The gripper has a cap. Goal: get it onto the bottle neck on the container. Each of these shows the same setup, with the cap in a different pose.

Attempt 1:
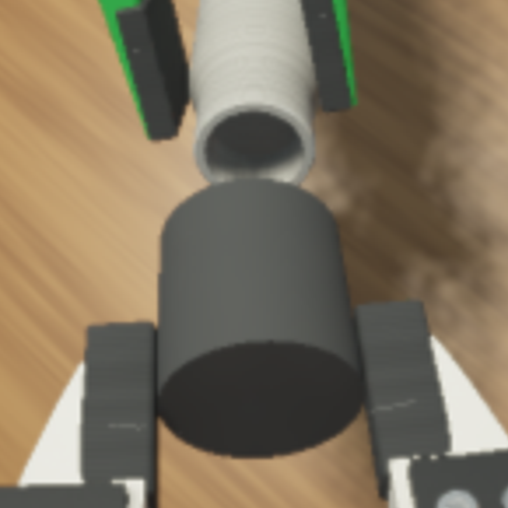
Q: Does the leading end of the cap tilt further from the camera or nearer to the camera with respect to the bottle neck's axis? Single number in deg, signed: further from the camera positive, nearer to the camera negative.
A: -5
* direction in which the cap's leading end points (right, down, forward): [-0.05, -0.66, 0.75]

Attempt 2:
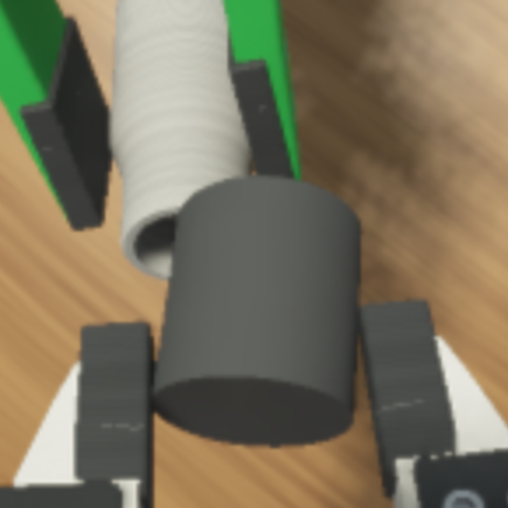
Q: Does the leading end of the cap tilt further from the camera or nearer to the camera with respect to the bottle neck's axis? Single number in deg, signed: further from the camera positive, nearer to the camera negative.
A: -6
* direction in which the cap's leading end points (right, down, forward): [0.09, -0.82, 0.56]

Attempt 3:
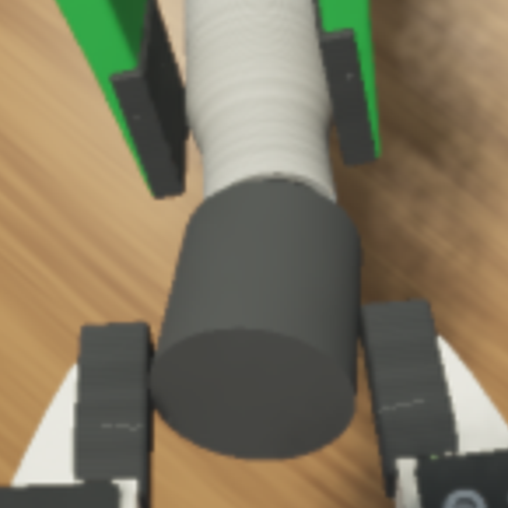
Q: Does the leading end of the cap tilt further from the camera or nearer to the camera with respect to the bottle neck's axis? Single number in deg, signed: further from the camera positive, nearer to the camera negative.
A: 13
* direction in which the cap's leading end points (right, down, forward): [0.11, -0.60, 0.79]

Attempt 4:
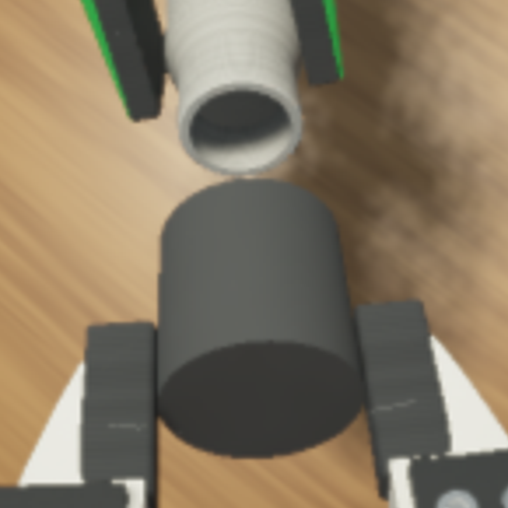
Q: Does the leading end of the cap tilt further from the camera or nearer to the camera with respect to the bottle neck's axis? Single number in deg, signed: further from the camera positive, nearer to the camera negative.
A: 0
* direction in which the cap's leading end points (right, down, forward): [-0.05, -0.66, 0.75]

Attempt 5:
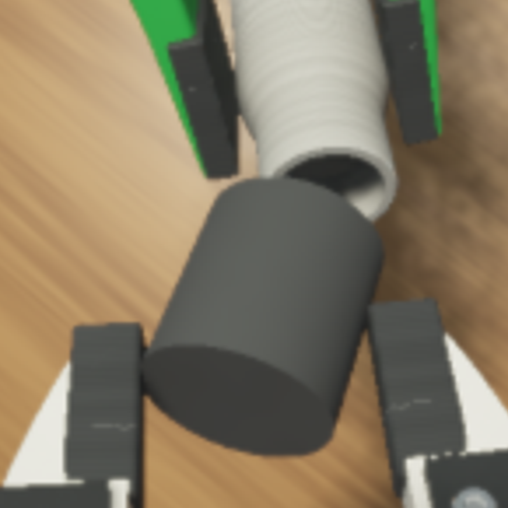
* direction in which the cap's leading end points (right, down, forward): [0.30, -0.70, 0.65]

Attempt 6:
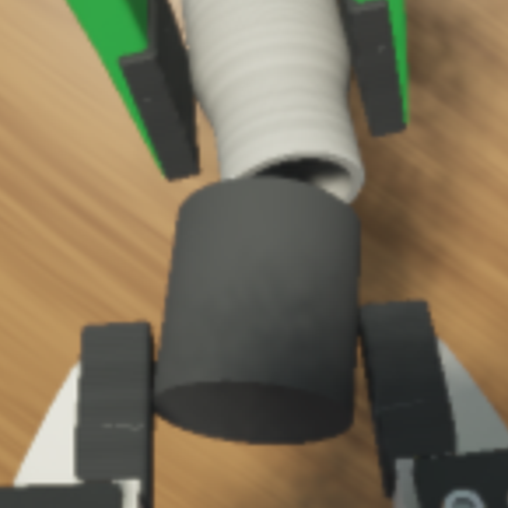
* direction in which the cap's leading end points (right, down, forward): [0.09, -0.84, 0.53]

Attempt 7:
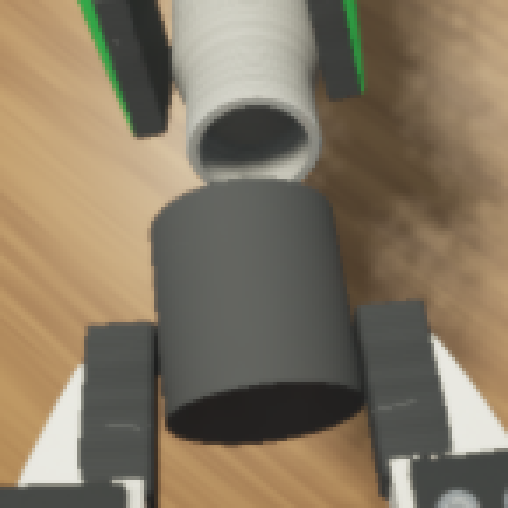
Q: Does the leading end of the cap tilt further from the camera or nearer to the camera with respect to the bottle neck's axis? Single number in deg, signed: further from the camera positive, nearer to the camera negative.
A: -17
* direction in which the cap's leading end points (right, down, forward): [-0.11, -0.84, 0.53]

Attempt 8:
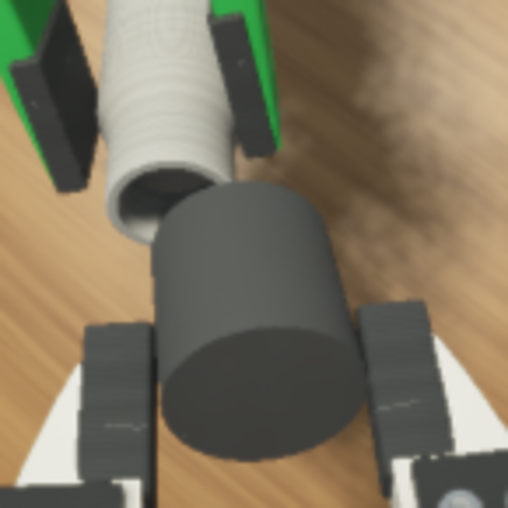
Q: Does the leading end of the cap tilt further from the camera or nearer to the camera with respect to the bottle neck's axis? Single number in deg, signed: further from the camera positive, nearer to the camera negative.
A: 8
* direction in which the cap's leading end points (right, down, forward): [-0.11, -0.59, 0.80]
